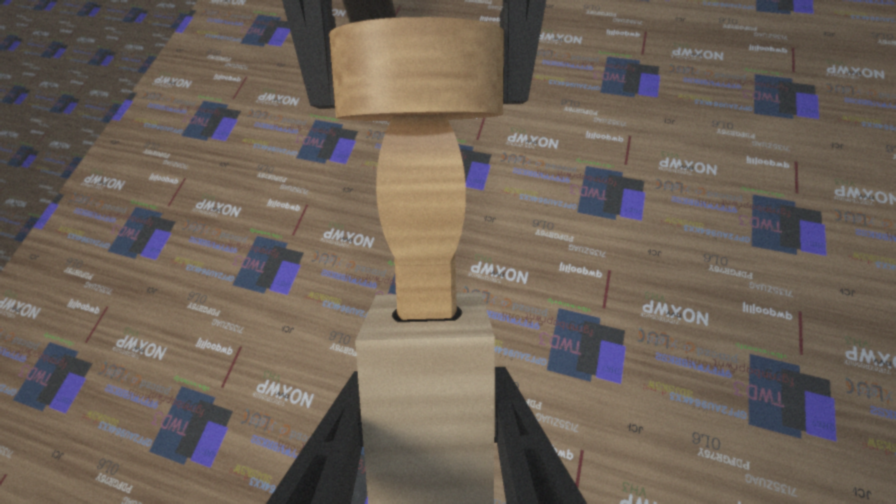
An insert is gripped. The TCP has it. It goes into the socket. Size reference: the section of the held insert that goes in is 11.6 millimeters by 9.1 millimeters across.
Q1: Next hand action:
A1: It's lined up and straight, so push it straight in.

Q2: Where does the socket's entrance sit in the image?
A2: (427, 312)

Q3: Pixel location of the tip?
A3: (427, 312)

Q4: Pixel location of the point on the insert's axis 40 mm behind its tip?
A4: (419, 96)

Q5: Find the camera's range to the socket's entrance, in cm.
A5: 8.4 cm

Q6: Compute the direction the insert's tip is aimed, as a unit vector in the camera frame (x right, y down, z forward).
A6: [0.02, 0.97, 0.23]

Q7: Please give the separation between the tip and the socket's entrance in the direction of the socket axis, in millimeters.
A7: 0.2 mm

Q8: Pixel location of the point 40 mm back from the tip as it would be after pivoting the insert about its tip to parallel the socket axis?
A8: (419, 96)

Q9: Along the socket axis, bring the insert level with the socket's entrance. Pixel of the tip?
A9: (427, 313)

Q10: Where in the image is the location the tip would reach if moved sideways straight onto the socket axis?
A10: (427, 312)

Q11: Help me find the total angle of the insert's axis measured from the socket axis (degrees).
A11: 0°
